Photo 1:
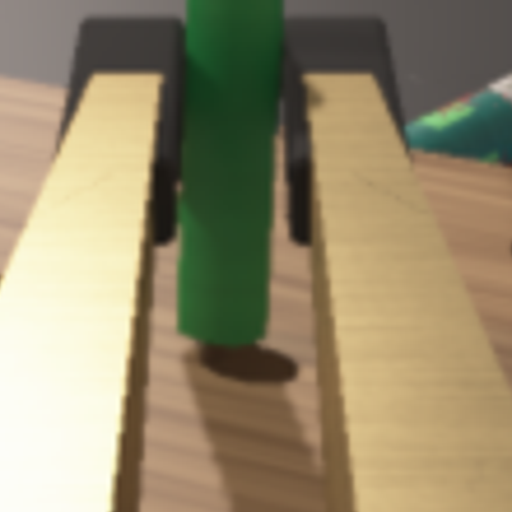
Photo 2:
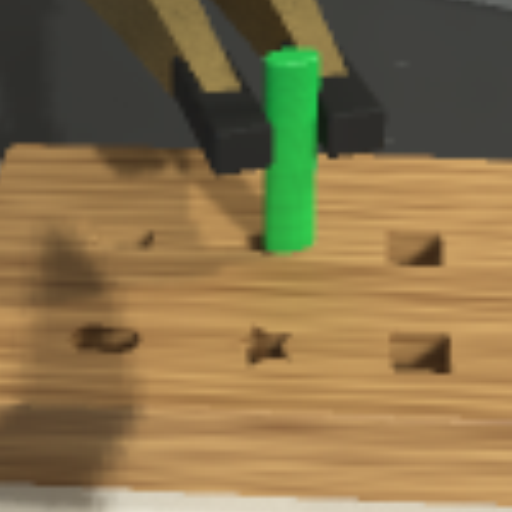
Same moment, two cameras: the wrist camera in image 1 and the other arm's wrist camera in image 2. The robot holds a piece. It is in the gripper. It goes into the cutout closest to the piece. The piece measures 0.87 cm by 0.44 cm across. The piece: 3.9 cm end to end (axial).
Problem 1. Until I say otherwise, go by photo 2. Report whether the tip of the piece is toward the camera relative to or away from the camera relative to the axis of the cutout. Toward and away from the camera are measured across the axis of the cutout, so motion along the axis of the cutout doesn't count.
Toward
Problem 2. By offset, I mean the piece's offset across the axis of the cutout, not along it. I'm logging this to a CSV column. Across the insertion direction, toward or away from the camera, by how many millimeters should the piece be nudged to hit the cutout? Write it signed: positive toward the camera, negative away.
-2
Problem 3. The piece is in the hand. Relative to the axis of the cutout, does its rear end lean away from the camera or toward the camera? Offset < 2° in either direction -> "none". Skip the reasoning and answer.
Toward
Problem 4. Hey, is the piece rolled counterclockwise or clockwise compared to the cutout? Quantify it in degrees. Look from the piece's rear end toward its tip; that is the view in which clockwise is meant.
14.6° counterclockwise
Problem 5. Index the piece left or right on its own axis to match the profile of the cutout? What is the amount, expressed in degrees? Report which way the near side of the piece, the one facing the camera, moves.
14.6° left
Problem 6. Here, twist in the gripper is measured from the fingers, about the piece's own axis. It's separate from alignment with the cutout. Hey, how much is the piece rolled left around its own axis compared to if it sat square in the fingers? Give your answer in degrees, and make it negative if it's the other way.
+5.1
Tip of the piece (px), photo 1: (221, 334)
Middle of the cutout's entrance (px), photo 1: (248, 362)
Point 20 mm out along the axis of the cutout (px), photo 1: (249, 171)
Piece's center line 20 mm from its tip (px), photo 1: (230, 135)
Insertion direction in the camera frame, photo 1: [0.00, 0.95, 0.32]
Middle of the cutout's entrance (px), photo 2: (269, 243)
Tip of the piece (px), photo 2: (288, 245)
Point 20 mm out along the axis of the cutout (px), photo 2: (271, 143)
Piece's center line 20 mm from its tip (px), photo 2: (290, 152)
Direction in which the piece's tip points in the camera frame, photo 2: [0.03, 0.69, 0.73]
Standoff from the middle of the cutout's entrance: 1 mm
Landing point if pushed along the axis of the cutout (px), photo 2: (288, 249)
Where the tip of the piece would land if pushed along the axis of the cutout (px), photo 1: (221, 343)
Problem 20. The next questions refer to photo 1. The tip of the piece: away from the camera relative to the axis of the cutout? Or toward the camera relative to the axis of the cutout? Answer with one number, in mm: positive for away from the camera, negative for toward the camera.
+3
